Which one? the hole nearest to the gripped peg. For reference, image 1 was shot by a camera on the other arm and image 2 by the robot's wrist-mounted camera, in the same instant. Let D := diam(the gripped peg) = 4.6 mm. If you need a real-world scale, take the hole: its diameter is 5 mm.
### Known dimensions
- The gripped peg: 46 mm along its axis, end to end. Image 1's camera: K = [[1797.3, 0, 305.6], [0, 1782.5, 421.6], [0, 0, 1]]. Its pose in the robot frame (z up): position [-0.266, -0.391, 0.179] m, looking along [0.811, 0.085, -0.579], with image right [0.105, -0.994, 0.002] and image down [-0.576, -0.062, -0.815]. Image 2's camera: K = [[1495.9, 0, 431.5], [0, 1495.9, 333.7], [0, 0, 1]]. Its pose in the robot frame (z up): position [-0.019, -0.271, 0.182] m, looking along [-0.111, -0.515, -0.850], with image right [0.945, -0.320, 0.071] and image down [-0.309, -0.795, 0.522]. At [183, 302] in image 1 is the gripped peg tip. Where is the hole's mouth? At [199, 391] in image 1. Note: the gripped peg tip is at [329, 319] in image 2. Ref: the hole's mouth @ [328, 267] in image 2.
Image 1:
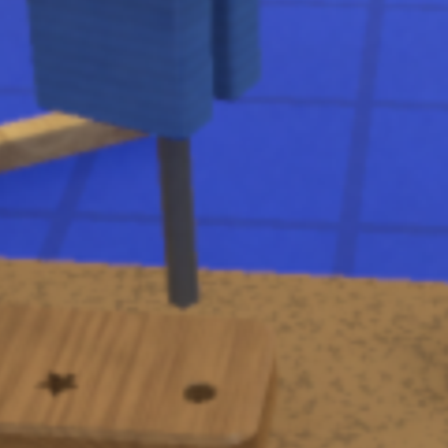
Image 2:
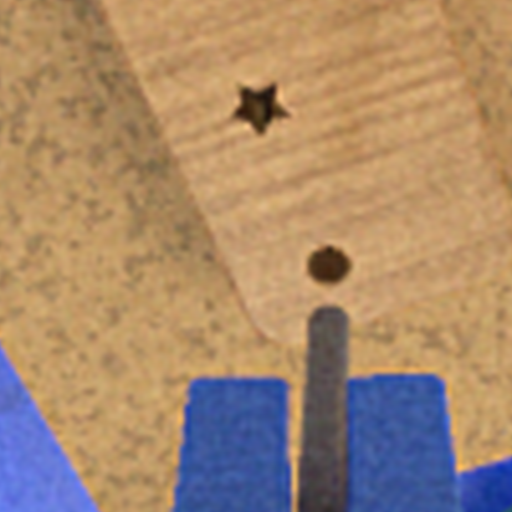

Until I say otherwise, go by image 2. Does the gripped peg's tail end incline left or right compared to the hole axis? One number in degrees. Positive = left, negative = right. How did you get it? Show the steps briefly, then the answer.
Leading end at [329, 319]
30 mm back along its center line: [321, 489]
If it were straight, that would be at [333, 488]
The difference has a component of 12.2 px left
At about 11.0 px/mm, that's 12.2 / 11.0 = 1.1 mm
Its tail end leans asin(1.1 / 30) = 2° that way, so its leading end points right
Answer: 2

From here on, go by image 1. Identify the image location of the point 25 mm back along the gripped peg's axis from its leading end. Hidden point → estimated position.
[174, 150]

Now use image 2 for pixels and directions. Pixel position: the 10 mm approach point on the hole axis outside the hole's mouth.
[329, 310]

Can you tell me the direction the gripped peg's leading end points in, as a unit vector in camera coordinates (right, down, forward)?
[-0.03, -0.52, 0.85]

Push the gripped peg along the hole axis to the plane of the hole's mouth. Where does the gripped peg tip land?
[327, 252]

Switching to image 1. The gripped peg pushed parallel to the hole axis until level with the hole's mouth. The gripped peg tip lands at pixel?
[187, 388]

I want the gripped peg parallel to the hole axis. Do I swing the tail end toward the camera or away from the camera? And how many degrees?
away, 2 deg
